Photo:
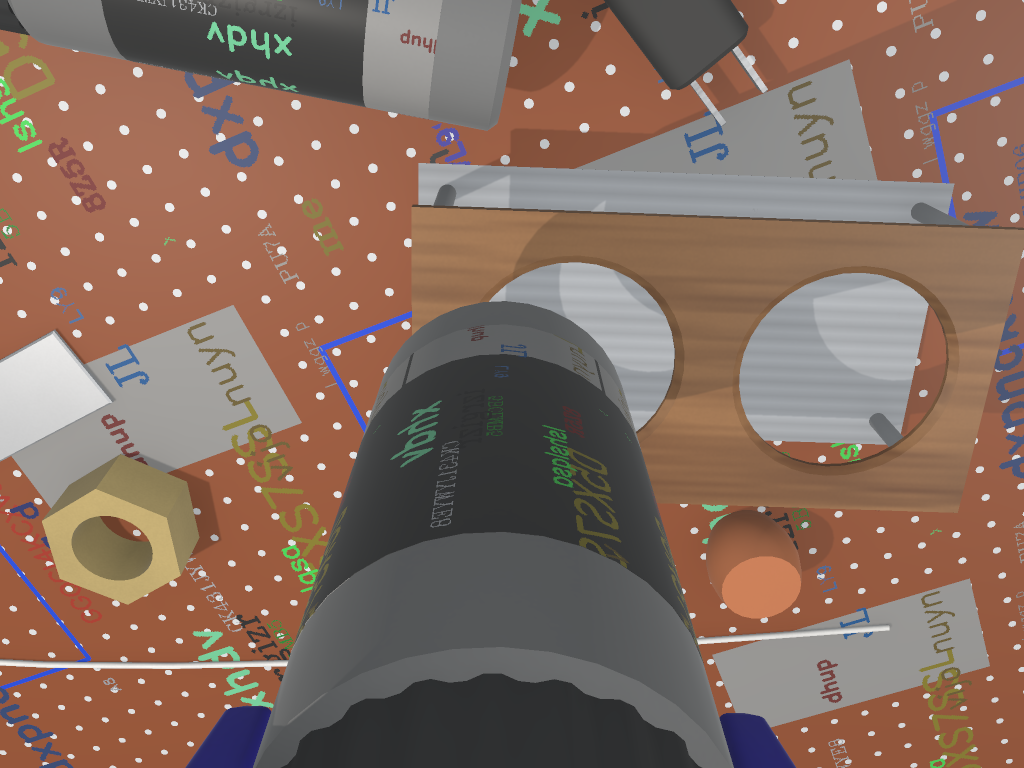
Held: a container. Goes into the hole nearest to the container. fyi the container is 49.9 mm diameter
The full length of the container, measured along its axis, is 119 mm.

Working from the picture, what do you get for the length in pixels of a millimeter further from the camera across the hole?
3.8
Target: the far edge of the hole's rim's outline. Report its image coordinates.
(577, 459)
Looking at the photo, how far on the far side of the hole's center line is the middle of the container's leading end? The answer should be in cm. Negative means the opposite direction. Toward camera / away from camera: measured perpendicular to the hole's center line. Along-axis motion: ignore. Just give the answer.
-0.7
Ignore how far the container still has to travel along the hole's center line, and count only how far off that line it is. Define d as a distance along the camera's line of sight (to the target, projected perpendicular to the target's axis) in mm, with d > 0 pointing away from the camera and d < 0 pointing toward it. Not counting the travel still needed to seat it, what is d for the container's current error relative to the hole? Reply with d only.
-7
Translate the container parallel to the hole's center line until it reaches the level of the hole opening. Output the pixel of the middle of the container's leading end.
(502, 344)
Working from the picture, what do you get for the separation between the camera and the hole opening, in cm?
23.2 cm
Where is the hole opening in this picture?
(571, 366)
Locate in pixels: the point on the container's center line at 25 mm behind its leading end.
(500, 474)
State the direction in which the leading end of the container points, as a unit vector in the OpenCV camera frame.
[0.00, -0.38, 0.93]
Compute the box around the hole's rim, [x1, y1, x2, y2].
[466, 264, 676, 459]
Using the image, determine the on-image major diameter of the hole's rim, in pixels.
210 px
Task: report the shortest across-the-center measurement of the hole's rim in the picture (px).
194 px
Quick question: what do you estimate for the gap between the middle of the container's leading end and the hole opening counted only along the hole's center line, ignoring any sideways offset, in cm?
4.3 cm
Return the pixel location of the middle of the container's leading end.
(501, 416)
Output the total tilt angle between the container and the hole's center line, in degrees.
0 deg
